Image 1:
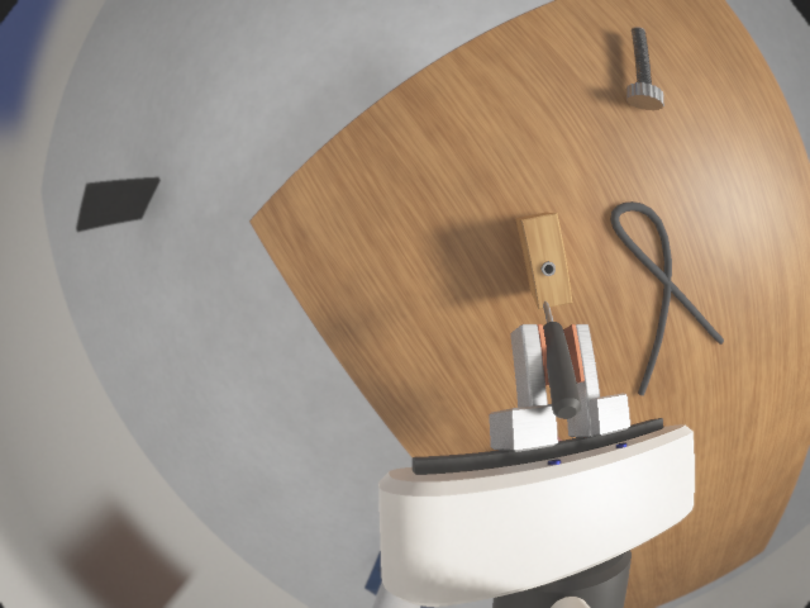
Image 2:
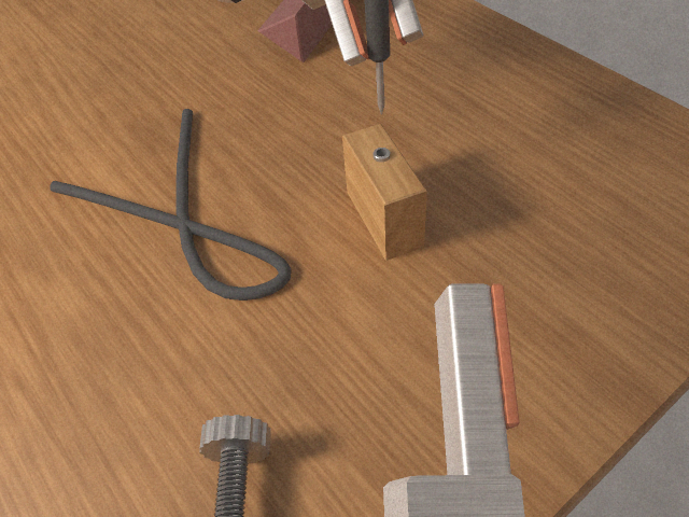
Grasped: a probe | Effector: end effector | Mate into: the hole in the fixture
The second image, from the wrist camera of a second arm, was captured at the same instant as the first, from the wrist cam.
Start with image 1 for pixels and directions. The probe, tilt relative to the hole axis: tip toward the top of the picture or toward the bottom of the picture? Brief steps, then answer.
Tip at [544, 300]
50 mm back along its center line: [557, 355]
If it were straight, that would be at [562, 335]
The difference has a component of 21.8 px toward the bottom of the picture
At about 2.22 px/mm, that's 21.8 / 2.22 = 9.8 mm
Its back end leans asin(9.8 / 50) = 11° that way, so its tip points toward the top of the picture
Answer: Up
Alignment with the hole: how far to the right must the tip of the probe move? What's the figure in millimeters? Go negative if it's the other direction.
2.4
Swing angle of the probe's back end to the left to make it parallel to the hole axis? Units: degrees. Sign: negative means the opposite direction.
0
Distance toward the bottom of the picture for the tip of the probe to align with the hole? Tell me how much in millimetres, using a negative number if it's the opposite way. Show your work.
Tip at [544, 300], hole at [548, 269]
Gap along the axis ≈ 10.8 mm
Pushed straight in, it lands at [542, 295]
Its miss has a component of 27.0 px toward the bottom of the picture
Scale that way ≈ 1.67 px/mm
Offset = 27.0 / 1.67 = 16.2 mm
Answer: -16.2
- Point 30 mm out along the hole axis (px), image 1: [559, 280]
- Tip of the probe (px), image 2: [381, 114]
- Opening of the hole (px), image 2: [381, 152]
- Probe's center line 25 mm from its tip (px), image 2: [379, 67]
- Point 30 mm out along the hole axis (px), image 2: [380, 104]
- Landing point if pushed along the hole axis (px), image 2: [382, 130]
